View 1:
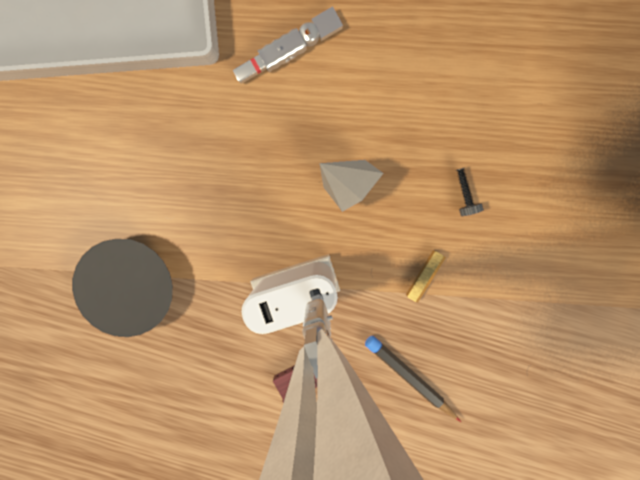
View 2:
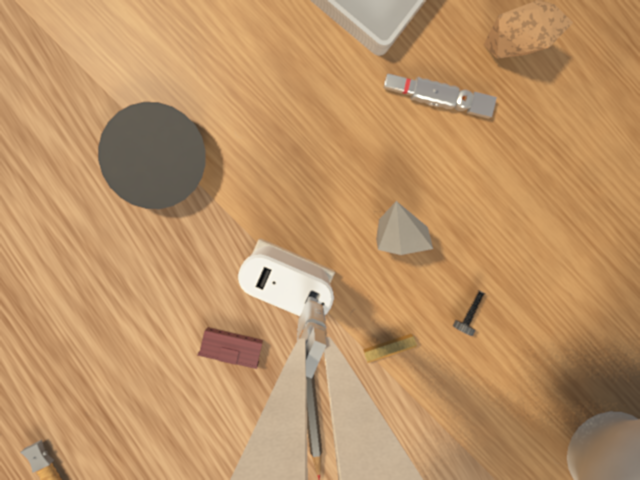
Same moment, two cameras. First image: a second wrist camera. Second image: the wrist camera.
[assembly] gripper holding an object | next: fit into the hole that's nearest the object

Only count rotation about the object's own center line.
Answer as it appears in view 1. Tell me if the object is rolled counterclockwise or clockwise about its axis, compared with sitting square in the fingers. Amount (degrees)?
clockwise, 26.9 degrees
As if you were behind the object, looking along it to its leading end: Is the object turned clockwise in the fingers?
yes
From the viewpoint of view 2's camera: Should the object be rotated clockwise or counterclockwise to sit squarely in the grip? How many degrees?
counterclockwise, 26.9 degrees
